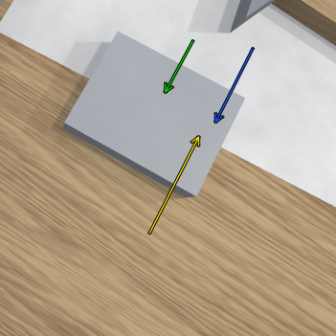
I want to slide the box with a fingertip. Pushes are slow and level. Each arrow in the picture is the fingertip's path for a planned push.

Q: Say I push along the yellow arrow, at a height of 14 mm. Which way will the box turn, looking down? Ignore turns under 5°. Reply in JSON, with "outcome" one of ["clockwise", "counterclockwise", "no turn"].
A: {"outcome": "counterclockwise"}
